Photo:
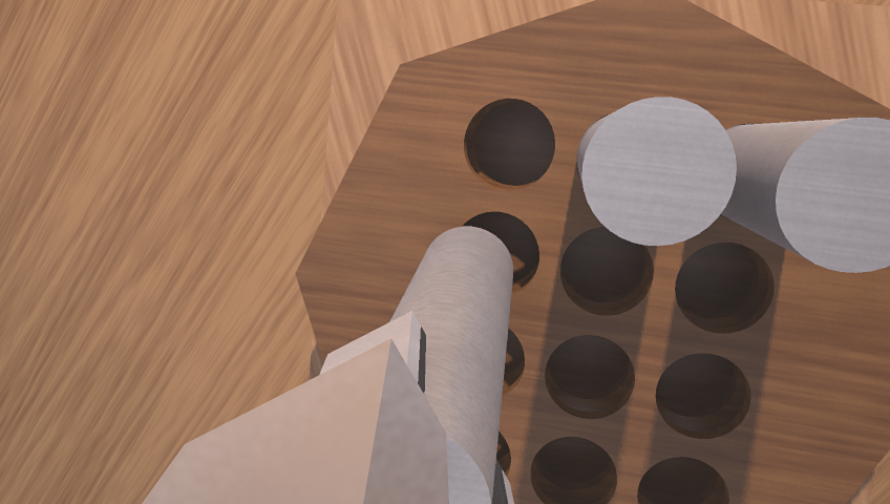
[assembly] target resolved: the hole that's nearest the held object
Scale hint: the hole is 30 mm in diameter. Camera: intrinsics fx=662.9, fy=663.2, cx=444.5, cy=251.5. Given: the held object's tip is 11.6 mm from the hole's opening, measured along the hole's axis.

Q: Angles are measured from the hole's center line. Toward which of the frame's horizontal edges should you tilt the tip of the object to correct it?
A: Toward the bottom edge

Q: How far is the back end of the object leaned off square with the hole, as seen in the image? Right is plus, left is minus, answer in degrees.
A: 3°

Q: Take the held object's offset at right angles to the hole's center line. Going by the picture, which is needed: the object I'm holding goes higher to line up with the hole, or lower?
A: higher

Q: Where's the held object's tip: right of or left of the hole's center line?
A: Left

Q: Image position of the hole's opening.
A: [494, 255]

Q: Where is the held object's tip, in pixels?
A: [467, 270]

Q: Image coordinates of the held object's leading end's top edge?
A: [467, 226]

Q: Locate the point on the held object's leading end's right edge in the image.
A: [513, 270]

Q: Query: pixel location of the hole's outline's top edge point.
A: [495, 211]

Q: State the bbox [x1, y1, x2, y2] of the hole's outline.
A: [451, 211, 539, 298]

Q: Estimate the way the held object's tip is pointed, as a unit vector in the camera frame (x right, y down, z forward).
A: [0.13, -0.30, 0.95]

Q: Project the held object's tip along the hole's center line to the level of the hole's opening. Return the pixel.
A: [473, 263]
